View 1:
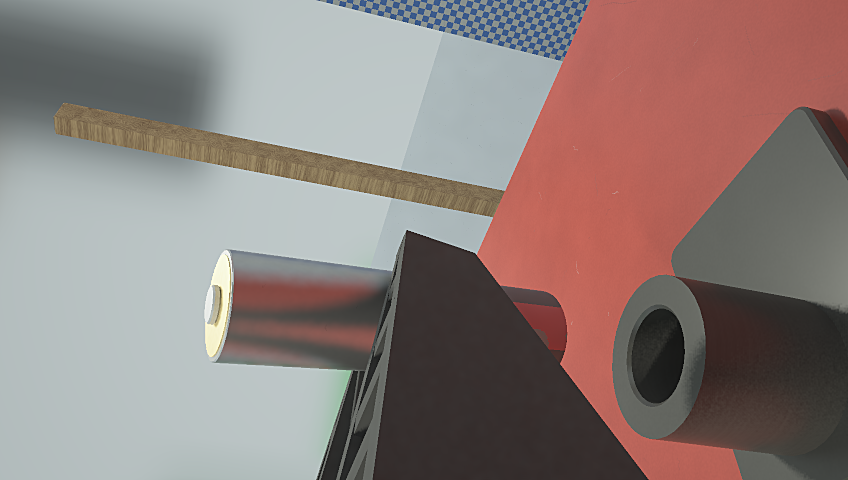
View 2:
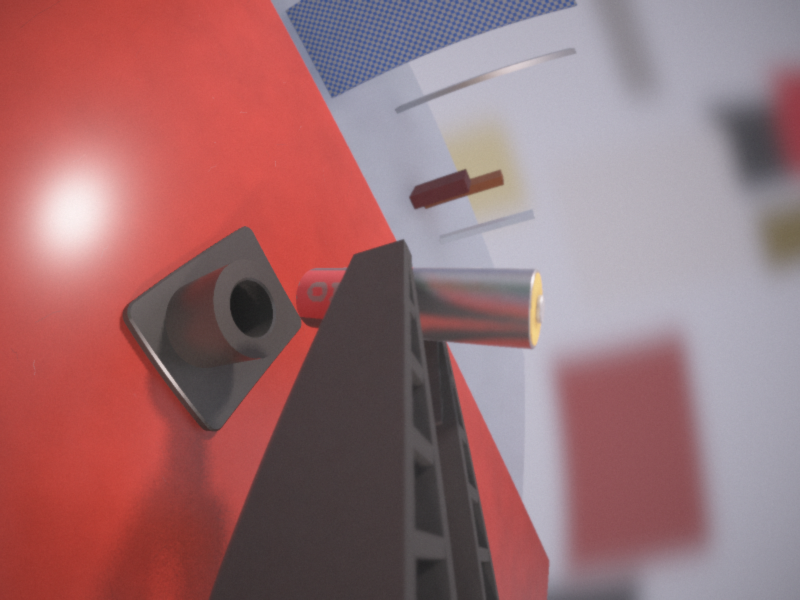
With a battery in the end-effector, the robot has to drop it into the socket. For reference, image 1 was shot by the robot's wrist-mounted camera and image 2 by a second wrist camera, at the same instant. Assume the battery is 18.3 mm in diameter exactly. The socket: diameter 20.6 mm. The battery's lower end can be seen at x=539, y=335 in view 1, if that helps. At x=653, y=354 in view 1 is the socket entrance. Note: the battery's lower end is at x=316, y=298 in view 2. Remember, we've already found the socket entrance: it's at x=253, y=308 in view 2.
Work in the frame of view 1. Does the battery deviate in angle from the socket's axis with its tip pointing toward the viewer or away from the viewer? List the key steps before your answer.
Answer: If it were straight, the battery would be seen about 67° from end-on
It's seen about 52° from end-on
Its rear end leans 67 - 52 = 15° toward the viewer, so its tip points away from the viewer
Answer: away
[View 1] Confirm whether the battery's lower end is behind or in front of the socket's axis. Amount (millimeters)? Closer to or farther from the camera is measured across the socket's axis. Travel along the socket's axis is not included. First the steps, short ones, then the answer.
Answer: View 1: tip at x=539, y=335, socket at x=653, y=354
View 2: tip at x=316, y=298, socket at x=253, y=308
Let g be the gap along the axis, d the offset away from view 1's camera, and s the offset downward in view 1
s ≈ -0.4 mm
In view 1 it looks 22.4 mm out along the axis: 0.85 g + 0.53 d = 22.4
In view 2 it looks 2.7 mm across the axis (down is positive): -0.96 d - 0.28 s = 2.7
Solving: g = 28.0 mm, d = -2.7 mm
Answer: 2.7 mm in front
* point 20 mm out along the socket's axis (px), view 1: x=569, y=342
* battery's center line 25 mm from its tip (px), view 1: x=433, y=325
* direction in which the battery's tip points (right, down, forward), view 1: [0.88, 0.14, 0.46]
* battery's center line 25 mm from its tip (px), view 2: x=385, y=301
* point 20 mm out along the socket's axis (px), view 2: x=295, y=295
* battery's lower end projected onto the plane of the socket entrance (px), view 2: x=255, y=315
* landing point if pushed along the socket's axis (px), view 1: x=660, y=354
